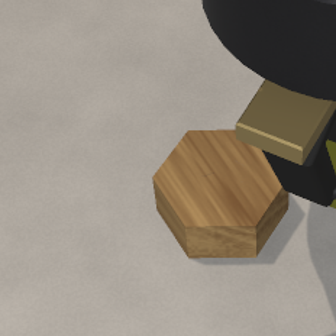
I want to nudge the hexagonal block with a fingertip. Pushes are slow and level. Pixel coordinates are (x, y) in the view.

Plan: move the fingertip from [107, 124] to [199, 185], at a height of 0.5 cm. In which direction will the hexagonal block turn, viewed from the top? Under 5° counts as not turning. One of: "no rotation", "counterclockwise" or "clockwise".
no rotation

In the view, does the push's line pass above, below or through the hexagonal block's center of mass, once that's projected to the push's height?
Through it

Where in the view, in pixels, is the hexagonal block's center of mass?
[221, 193]
